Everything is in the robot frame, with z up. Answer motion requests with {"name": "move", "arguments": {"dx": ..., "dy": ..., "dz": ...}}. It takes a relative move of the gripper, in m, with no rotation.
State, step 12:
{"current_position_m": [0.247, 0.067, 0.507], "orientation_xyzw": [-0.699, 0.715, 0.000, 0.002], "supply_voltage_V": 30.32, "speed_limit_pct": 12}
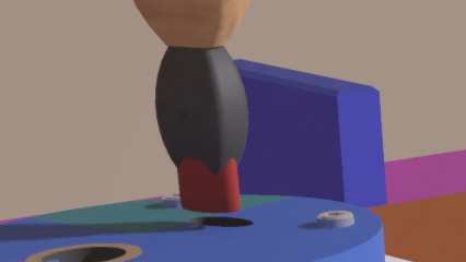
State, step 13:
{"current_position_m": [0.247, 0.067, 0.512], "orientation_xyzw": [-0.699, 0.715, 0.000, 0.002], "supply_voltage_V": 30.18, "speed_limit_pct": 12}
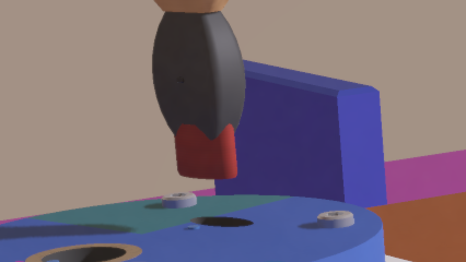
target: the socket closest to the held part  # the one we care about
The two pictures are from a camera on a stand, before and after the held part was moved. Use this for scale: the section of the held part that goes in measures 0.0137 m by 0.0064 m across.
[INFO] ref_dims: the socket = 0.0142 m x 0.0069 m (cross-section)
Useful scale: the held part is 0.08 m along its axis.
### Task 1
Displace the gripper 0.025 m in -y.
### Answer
{"name": "move", "arguments": {"dx": 0.000, "dy": -0.025, "dz": 0.000}}
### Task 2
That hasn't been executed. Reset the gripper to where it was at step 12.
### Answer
{"name": "move", "arguments": {"dx": 0.000, "dy": 0.000, "dz": -0.005}}
